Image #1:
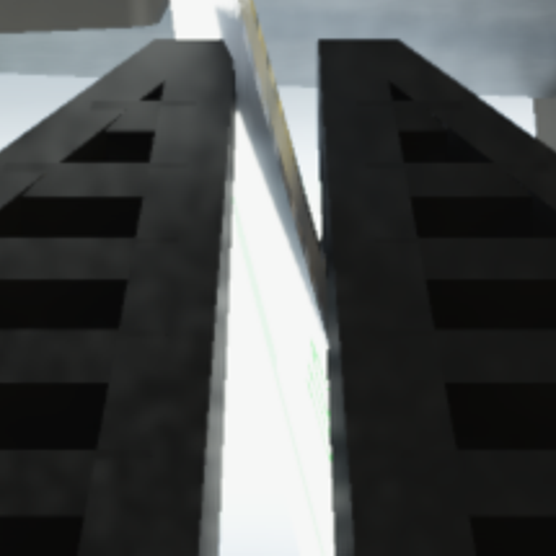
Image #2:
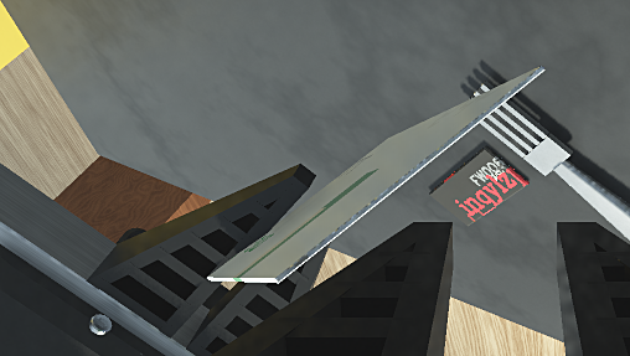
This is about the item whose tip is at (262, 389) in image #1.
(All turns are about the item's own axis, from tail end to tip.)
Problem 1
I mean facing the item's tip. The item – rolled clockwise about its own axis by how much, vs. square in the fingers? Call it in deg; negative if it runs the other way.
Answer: 15

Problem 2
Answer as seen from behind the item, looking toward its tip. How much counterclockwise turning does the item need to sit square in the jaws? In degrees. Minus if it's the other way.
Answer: -15

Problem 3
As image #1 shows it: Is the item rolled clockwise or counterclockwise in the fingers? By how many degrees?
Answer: 15° counterclockwise

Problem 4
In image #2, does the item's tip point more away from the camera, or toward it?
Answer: toward
